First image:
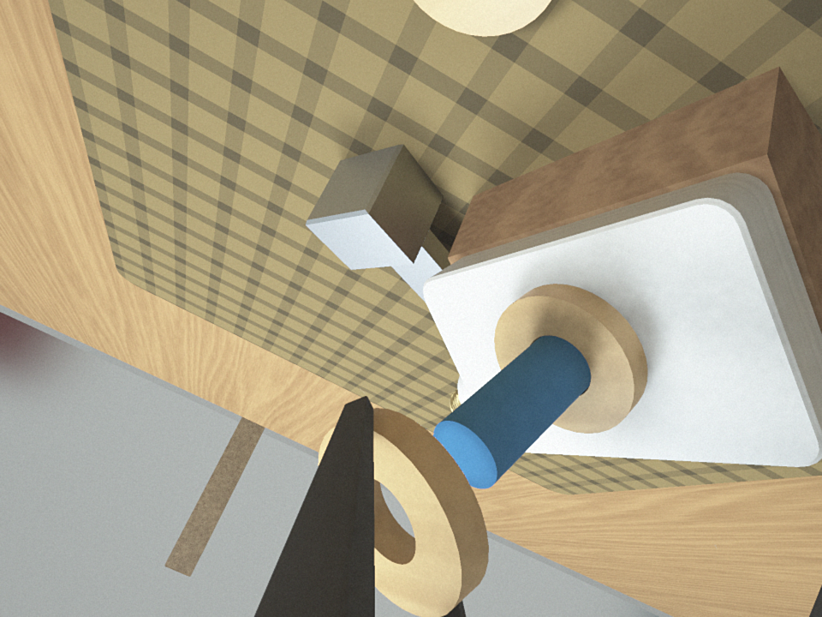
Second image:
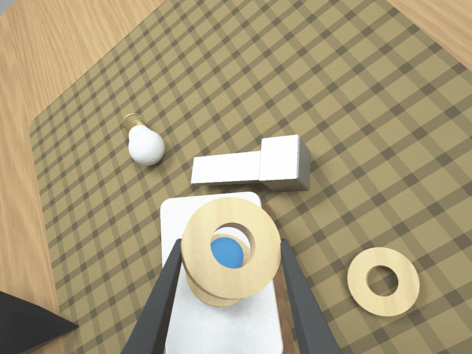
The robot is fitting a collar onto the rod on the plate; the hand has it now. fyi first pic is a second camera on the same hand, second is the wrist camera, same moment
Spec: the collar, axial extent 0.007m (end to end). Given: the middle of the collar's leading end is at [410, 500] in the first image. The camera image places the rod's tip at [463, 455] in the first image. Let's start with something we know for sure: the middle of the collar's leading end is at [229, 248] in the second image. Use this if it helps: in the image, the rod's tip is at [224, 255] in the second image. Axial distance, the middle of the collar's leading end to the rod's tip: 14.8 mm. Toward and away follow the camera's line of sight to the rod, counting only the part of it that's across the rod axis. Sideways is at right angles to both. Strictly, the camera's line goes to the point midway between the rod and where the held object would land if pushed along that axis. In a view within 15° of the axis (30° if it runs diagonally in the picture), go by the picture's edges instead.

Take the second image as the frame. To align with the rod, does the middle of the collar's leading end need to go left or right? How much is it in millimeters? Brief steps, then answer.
Leading end at [229, 248], rod at [224, 255]
Gap along the axis ≈ 14.8 mm
Pushed straight on, it lands at [226, 256]
Its miss has a component of 2.1 px right
Scale that way ≈ 2.52 px/mm
Offset = 2.1 / 2.52 = 0.8 mm
Final answer: Left, 0.8 mm

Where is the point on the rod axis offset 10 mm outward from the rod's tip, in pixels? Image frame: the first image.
[429, 487]

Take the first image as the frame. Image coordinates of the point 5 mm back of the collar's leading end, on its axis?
[389, 515]

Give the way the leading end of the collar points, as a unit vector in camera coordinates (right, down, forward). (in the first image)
[0.71, -0.29, 0.64]

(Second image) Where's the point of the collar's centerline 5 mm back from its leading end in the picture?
[232, 245]

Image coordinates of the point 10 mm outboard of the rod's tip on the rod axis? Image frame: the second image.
[226, 250]

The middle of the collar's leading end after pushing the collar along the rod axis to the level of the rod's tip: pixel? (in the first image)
[463, 451]

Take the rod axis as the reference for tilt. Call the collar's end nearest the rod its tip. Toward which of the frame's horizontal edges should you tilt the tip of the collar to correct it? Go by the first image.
Toward the top edge

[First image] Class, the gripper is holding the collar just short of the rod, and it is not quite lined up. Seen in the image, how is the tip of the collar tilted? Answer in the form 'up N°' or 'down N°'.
down 7°
